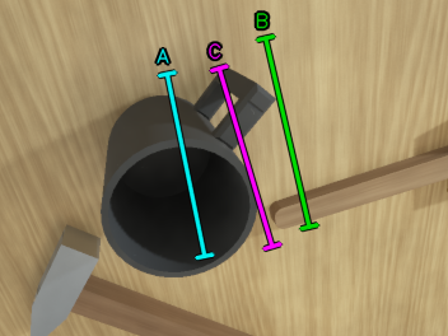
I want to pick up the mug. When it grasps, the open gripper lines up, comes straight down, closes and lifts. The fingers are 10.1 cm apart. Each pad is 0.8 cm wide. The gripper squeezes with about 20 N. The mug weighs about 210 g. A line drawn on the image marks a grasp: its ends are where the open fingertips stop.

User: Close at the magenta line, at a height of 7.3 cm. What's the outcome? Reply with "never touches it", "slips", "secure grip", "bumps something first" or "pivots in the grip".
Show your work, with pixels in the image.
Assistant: Open fingertips: [219, 68] and [272, 246]
Way in: clear.
The fingers overlap it by 2.1 cm from their tips.
Width at the pads: 4.3 cm
Once gripped, the pads press on it head-on.
Weight: about 210 g
Center of mass: [173, 164], 3.3 cm horizontally from the middle of where it's gripped
The pads can hold that.
Answer: secure grip
